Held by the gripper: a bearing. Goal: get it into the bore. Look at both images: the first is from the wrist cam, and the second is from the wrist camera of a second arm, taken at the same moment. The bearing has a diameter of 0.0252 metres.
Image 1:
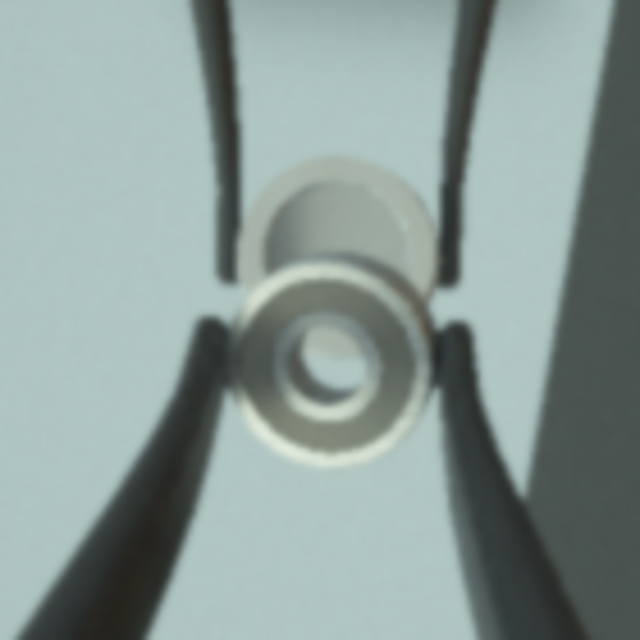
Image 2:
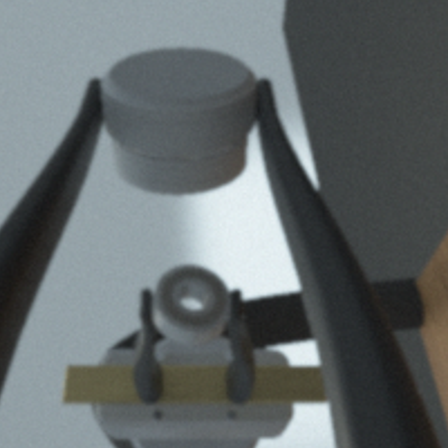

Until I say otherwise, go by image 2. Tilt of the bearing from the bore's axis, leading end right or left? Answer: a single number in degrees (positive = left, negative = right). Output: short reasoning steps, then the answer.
Leading end at (193, 296)
10 mm back along its center line: (188, 314)
If it were straight, that would be at (194, 320)
The difference has a component of 5.4 px left
At about 3.03 px/mm, that's 5.4 / 3.03 = 1.8 mm
Its rear end leans asin(1.8 / 10) = 10° that way, so its leading end points right
Answer: -10
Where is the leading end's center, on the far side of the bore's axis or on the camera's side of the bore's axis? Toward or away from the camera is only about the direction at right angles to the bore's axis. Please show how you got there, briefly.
Leading end at (193, 296), bore at (180, 158)
Gap along the axis ≈ 60.5 mm
Pushed straight in, it lands at (192, 128)
Its miss has a component of 29.7 px away from the camera
Scale that way ≈ 1.78 px/mm
Offset = 29.7 / 1.78 = 16.7 mm
Answer: Far side
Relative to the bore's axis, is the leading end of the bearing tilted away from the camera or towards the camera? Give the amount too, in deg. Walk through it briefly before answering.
Leading end at (193, 296)
10 mm back along its center line: (188, 314)
If it were straight, that would be at (194, 320)
The difference has a component of 5.1 px away from the camera
At about 2.22 px/mm, that's 5.1 / 2.22 = 2.3 mm
Its rear end leans asin(2.3 / 10) = 13° that way, so its leading end points towards the camera
Answer: 13° towards
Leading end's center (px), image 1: (340, 351)
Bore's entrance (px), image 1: (336, 254)
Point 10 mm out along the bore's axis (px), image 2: (181, 192)
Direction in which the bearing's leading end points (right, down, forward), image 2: [0.18, -0.77, -0.61]
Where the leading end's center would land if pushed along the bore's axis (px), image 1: (351, 351)
